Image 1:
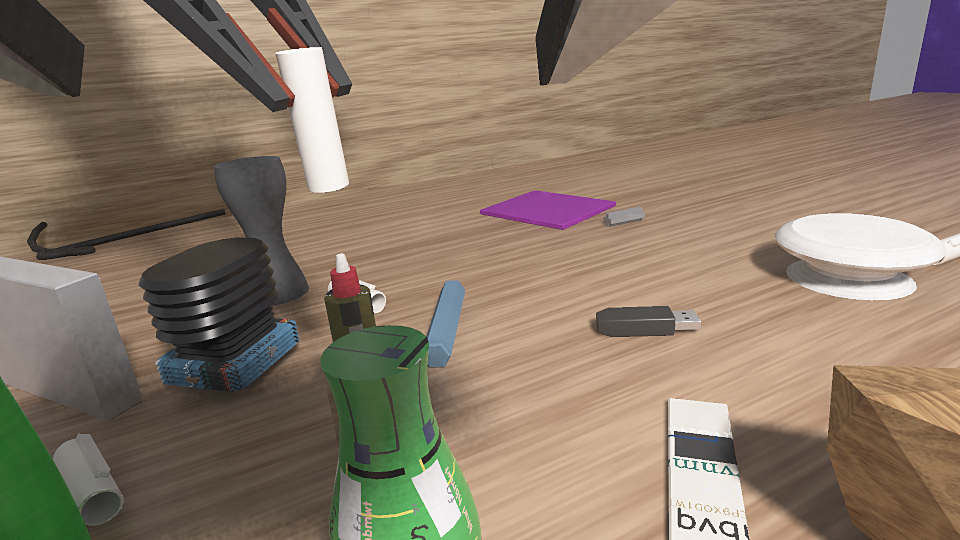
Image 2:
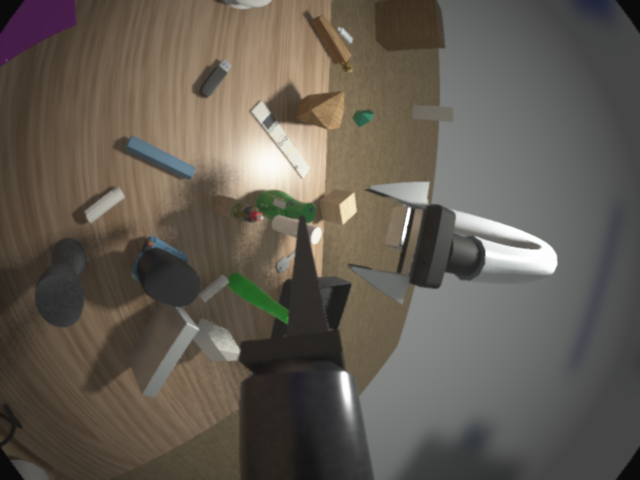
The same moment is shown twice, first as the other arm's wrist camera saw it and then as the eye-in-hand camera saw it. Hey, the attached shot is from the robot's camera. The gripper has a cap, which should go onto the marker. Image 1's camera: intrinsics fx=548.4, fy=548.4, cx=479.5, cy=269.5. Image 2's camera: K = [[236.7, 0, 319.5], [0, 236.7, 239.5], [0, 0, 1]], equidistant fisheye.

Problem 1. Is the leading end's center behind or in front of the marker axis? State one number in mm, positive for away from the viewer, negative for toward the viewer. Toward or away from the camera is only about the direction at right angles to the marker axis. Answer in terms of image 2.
-2
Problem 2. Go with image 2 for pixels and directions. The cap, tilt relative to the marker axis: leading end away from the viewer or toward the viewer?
toward
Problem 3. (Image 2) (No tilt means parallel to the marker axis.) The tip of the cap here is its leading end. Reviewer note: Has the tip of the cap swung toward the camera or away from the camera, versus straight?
The tip has swung 6° toward the camera.
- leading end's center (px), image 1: [328, 186]
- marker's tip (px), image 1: [340, 255]
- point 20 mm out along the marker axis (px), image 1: [329, 193]
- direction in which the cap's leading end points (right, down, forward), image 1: [0.08, 0.88, 0.46]
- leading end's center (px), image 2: [277, 222]
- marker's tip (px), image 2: [262, 217]
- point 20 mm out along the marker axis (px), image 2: [276, 222]
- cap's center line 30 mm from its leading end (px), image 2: [306, 232]
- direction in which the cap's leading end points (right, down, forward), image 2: [-0.82, -0.28, 0.50]
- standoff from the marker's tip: 22 mm
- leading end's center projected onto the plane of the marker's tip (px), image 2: [260, 217]
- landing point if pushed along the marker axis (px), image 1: [340, 253]
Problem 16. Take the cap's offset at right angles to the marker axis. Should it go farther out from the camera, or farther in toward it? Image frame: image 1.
Farther in toward the camera, 2 mm.
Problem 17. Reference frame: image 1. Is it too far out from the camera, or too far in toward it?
Too far out from the camera, 2 mm.
